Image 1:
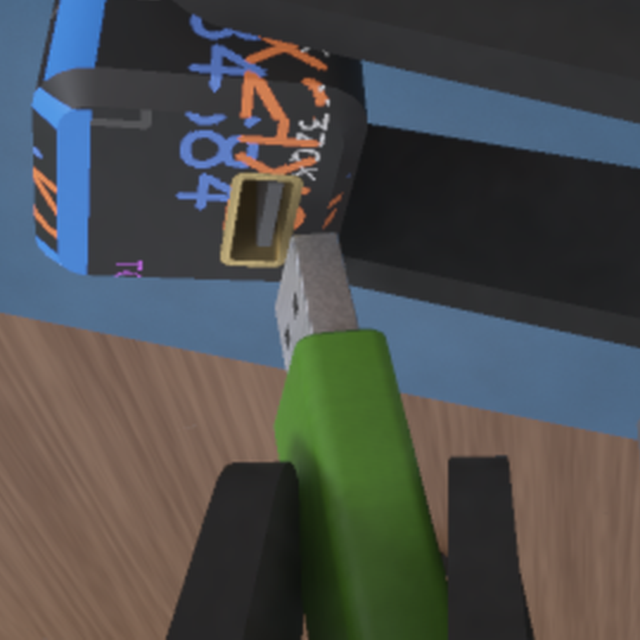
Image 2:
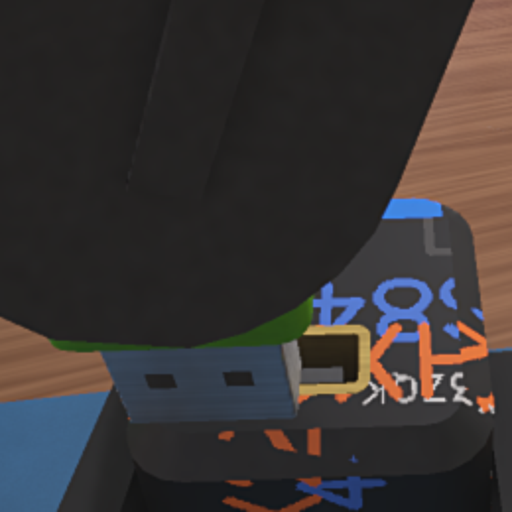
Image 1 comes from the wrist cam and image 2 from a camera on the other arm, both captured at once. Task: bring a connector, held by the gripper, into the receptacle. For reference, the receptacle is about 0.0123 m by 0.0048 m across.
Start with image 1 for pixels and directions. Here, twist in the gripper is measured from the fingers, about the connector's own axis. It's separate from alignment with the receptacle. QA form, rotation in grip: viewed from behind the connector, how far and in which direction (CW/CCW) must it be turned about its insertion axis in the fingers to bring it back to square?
16.0° CCW
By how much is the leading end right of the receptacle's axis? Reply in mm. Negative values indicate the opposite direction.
+4.2
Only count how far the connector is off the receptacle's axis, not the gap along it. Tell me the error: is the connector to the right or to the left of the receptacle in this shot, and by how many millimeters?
To the right, 4.2 millimeters
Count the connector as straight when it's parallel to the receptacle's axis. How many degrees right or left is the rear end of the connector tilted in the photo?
7.7° right.
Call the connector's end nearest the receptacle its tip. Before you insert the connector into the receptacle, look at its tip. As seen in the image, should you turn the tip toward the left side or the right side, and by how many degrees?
The right side, 7.7 degrees
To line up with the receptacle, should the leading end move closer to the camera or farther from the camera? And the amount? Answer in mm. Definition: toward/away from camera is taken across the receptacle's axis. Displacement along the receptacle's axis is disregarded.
Closer, 4.6 mm
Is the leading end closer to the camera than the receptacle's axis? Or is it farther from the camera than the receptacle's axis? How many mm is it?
Farther, 4.6 mm
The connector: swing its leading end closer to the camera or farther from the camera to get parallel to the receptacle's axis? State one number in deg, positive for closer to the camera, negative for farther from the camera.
-1.5
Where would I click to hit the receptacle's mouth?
[260, 221]
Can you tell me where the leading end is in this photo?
[304, 270]
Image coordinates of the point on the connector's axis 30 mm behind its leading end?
[367, 578]
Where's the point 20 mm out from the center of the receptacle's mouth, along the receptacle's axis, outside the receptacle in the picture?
[261, 410]
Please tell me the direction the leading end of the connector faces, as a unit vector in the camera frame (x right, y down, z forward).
[-0.26, -0.69, 0.67]
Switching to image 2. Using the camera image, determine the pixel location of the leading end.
[218, 392]
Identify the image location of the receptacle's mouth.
[282, 360]
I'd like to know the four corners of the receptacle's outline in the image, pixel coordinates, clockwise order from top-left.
[209, 338], [359, 333], [358, 383], [199, 388]
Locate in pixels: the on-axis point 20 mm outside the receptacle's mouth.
[251, 164]
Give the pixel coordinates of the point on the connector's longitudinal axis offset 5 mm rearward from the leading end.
[206, 355]
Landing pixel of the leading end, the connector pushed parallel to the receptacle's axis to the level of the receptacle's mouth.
[223, 415]
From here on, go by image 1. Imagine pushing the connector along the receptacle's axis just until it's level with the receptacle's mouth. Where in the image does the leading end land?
[304, 249]
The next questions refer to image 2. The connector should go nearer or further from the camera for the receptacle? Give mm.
Further, 3.6 mm.
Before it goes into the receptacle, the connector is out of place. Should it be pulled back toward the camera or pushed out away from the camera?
Pushed out
